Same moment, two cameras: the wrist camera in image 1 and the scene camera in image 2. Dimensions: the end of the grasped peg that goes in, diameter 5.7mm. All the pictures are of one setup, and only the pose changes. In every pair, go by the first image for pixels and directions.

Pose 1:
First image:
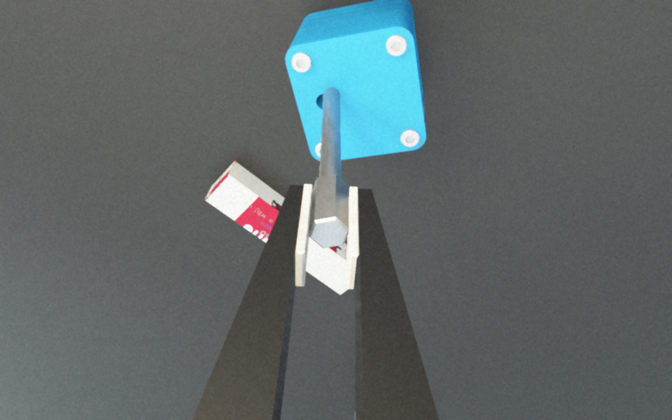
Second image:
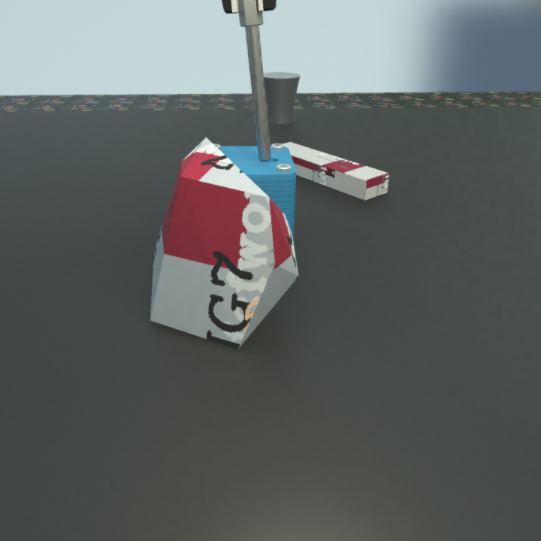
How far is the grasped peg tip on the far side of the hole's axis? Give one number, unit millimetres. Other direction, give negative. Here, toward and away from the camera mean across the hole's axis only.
-3.8
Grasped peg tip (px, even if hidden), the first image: (331, 93)
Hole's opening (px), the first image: (324, 101)
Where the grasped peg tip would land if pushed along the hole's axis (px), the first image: (331, 93)

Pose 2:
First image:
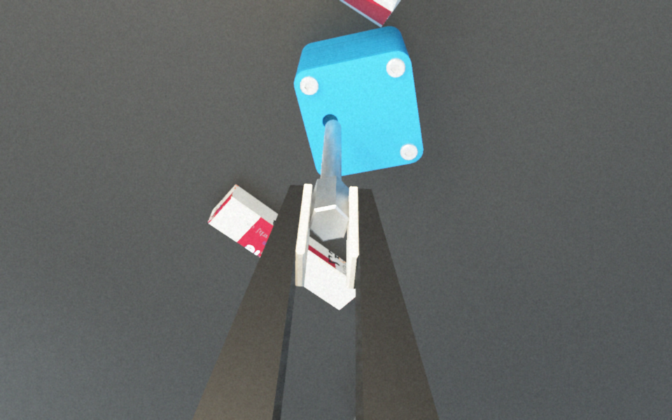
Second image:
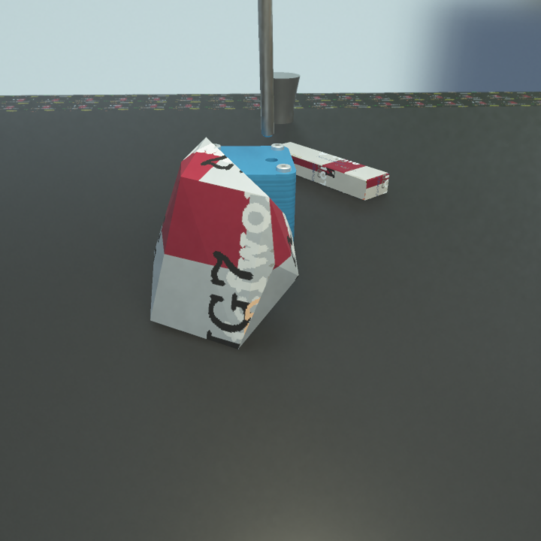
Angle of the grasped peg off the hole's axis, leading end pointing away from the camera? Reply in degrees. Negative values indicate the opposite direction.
+7
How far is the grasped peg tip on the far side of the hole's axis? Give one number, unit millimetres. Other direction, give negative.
-3.1
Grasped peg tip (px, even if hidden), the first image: (333, 127)
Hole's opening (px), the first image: (330, 121)
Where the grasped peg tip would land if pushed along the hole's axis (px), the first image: (333, 113)
